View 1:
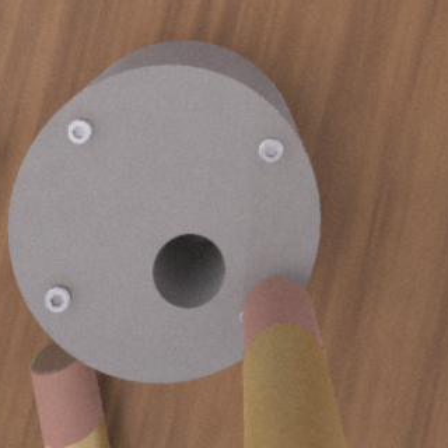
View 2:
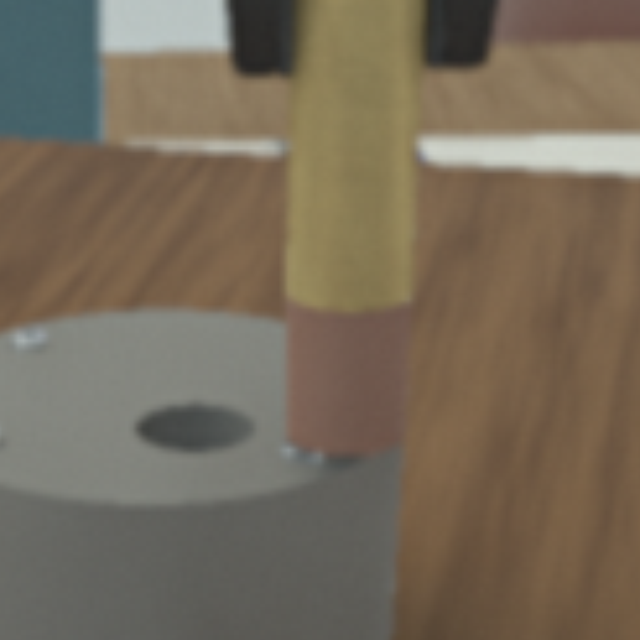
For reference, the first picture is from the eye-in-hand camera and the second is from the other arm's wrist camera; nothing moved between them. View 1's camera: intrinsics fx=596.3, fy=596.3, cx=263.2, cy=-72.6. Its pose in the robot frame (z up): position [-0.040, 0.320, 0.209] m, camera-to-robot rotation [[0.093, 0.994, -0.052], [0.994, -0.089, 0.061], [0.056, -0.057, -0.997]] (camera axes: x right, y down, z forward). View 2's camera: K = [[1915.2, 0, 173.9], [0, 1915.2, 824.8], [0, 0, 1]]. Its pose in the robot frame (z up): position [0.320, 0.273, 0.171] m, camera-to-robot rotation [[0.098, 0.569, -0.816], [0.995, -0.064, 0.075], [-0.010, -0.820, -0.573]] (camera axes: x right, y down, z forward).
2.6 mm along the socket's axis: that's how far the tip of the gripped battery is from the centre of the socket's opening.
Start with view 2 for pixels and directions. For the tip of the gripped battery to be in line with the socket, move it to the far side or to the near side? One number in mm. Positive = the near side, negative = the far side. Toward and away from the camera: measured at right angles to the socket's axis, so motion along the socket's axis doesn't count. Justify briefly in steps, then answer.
View 2: tip at (344, 435), socket at (195, 427)
View 1: tip at (277, 313), socket at (189, 270)
Let g be the gap along the axis, d the offset away from view 2's camera, and s the offset to the right in view 2
s ≈ 23.2 mm
In view 2 it looks -1.3 mm out along the axis: 0.92 g + 0.39 d - 0.02 s = -1.3
In view 1 it looks 7.2 mm out along the axis: 0.45 g - 0.89 d - 0.07 s = 7.2
Solving: g = 2.7 mm, d = -8.5 mm
=> -8.5
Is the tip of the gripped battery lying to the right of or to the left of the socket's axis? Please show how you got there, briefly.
Tip at (344, 435), socket at (195, 427)
Gap along the axis ≈ 2.6 mm
Pushed straight in, it lands at (344, 451)
Its miss has a component of 149.4 px right
Scale that way ≈ 6.44 px/mm
Offset = 149.4 / 6.44 = 23.2 mm
=> right
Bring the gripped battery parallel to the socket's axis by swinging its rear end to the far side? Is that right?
no
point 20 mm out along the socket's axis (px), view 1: (183, 316)
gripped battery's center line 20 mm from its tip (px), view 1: (284, 361)
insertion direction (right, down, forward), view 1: [-0.06, 0.06, 1.00]
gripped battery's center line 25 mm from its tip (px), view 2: (350, 271)
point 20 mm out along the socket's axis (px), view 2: (194, 303)
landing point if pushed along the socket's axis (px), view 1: (276, 307)
